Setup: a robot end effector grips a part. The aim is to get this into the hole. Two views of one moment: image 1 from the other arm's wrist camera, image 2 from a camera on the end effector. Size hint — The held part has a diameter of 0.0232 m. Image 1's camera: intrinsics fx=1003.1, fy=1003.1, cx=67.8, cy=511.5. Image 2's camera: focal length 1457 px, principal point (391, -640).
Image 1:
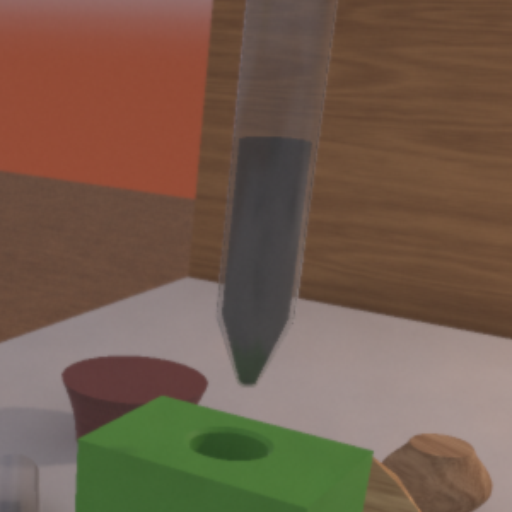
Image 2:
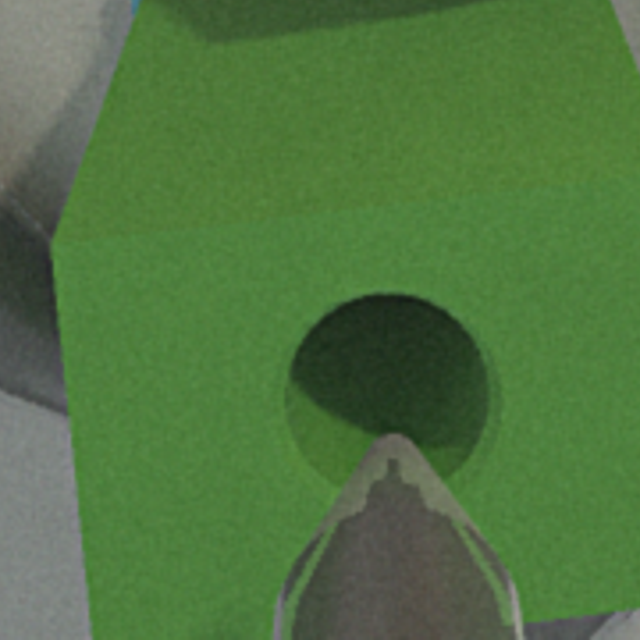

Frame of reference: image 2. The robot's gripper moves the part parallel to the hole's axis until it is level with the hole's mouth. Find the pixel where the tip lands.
(389, 351)

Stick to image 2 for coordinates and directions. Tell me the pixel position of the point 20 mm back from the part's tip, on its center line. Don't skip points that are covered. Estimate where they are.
(397, 620)

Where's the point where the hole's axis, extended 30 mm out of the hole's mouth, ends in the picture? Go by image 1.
(239, 349)

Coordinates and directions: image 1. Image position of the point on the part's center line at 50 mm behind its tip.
(266, 218)

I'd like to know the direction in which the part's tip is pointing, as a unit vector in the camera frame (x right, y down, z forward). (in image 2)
[-0.02, 0.00, 1.00]

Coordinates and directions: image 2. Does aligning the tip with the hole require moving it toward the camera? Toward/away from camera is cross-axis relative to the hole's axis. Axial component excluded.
No

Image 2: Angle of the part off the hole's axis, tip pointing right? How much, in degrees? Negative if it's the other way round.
-0.2

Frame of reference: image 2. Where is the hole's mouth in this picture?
(387, 404)

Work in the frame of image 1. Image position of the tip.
(247, 384)

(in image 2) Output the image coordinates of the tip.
(392, 460)

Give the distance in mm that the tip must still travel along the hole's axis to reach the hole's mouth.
17.7 mm

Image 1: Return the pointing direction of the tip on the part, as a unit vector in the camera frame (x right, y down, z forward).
[-0.03, 0.89, 0.46]

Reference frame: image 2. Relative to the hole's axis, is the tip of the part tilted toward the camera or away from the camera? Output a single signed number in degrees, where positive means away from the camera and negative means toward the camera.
-0.9

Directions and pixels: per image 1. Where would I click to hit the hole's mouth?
(229, 443)

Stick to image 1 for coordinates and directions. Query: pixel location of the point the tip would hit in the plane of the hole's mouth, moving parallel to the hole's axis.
(240, 437)

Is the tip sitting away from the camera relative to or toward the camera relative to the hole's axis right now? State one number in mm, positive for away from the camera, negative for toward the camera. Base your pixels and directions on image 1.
5.3
